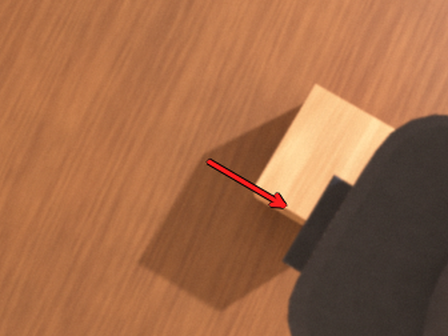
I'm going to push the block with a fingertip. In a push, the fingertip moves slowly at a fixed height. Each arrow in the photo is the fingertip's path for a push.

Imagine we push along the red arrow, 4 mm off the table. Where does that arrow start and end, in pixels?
From [209, 161] to [283, 205]

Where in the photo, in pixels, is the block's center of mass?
[323, 164]

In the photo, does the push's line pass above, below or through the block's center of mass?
Below it

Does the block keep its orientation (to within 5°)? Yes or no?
No
